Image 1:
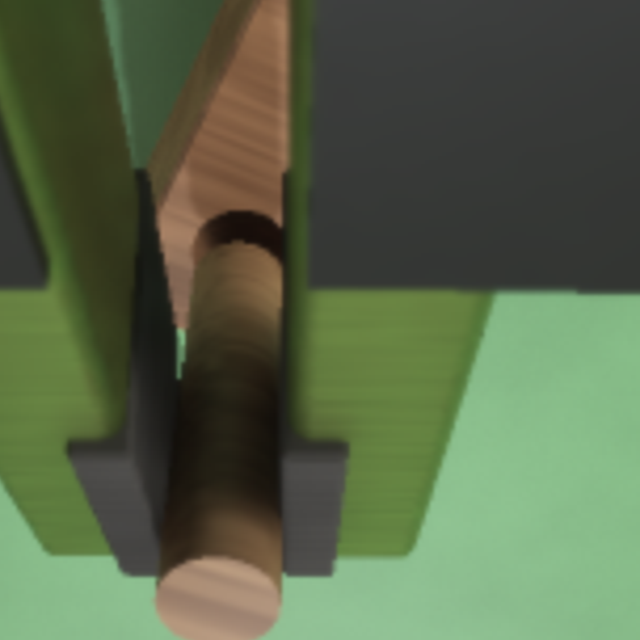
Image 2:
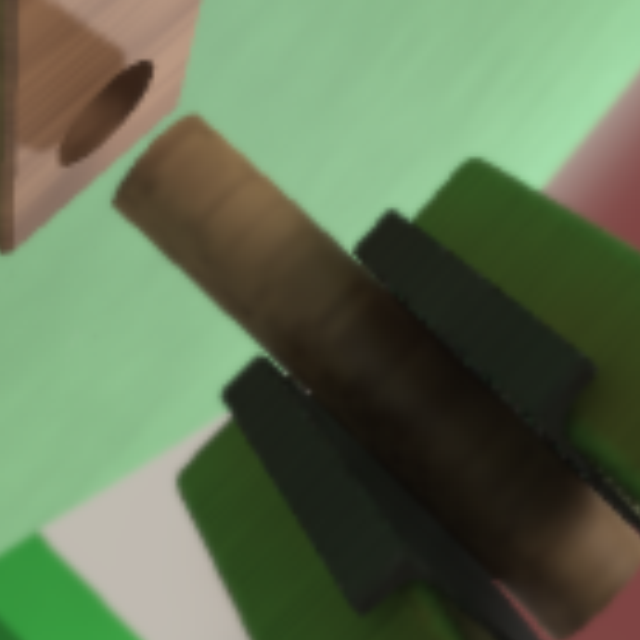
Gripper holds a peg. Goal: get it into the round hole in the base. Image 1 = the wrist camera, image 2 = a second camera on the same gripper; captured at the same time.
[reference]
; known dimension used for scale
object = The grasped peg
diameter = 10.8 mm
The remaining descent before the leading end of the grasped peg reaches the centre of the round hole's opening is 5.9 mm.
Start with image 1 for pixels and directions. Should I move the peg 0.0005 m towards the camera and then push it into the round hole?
Yes. It's already straight, so go ahead.
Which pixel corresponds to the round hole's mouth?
(241, 253)
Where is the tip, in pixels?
(238, 283)
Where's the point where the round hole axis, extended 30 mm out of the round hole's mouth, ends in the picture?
(231, 402)
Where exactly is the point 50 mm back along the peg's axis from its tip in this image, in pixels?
(218, 586)
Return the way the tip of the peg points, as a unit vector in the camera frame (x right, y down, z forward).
[-0.01, -0.61, 0.79]
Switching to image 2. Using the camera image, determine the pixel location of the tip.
(156, 161)
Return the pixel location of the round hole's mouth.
(106, 113)
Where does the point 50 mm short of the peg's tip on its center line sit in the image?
(584, 575)
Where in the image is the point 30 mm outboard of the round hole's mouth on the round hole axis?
(363, 354)
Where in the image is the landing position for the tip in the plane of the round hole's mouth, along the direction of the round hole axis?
(106, 116)
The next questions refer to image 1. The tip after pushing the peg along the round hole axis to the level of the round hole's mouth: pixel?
(240, 257)
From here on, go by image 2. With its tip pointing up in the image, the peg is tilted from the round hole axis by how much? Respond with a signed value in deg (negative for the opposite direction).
0
